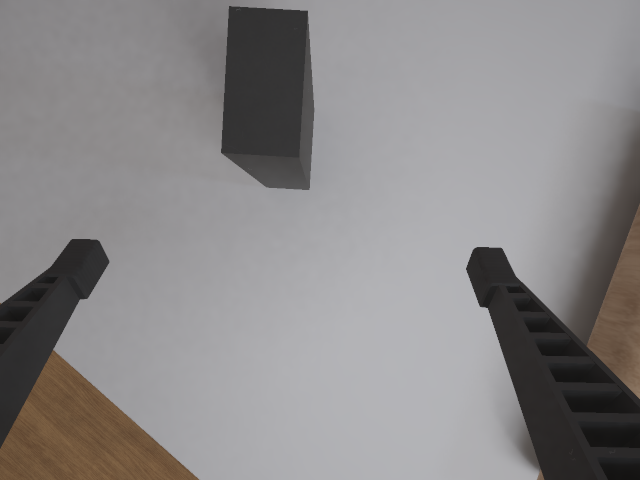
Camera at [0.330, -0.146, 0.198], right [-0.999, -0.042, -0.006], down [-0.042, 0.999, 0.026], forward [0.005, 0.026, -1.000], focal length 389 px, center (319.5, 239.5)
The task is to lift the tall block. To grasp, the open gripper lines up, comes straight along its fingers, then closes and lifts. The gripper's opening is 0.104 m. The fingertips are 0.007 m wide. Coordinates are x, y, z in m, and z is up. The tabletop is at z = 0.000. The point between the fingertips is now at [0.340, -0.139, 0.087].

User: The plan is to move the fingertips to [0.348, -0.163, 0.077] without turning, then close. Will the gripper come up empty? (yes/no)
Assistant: yes

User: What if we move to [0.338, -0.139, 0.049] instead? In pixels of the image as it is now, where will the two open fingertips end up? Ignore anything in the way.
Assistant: [166, 245] and [437, 251]

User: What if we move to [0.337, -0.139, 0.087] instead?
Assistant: [115, 251] and [479, 258]
